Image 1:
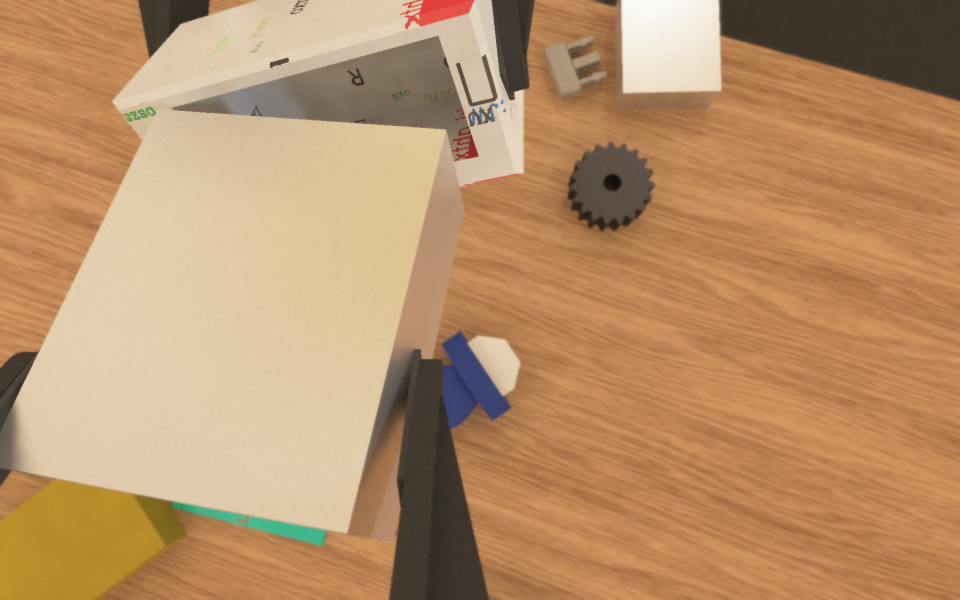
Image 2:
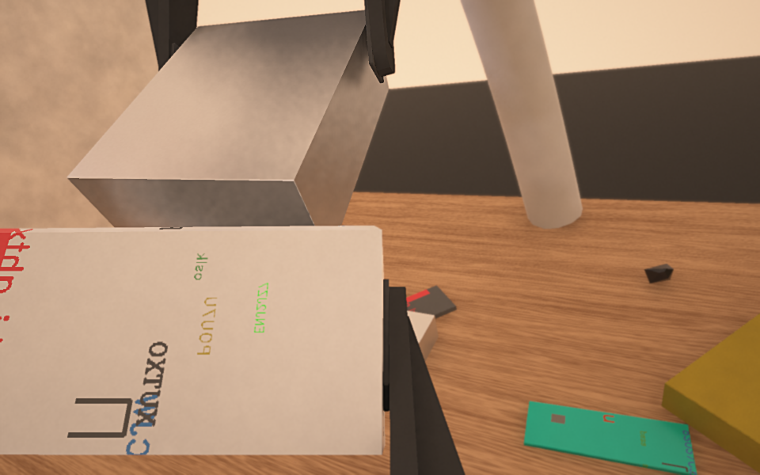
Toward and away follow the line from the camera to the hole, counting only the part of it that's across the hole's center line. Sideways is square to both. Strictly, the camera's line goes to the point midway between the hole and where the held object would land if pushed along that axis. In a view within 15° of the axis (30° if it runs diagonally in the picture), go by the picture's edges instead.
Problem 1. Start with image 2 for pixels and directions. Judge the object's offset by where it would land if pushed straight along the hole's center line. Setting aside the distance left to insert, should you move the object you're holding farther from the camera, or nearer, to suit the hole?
Nearer
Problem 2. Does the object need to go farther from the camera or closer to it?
Closer to the camera, by 0.8 mm.
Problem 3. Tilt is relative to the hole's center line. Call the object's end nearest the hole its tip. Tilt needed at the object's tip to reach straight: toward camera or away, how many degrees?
Away, 10°
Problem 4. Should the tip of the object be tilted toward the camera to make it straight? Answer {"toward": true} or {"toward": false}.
{"toward": false}
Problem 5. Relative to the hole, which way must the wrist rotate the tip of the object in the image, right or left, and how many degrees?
Right, 17 degrees
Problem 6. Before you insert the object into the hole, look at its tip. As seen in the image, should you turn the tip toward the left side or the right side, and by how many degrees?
The right side, 17 degrees
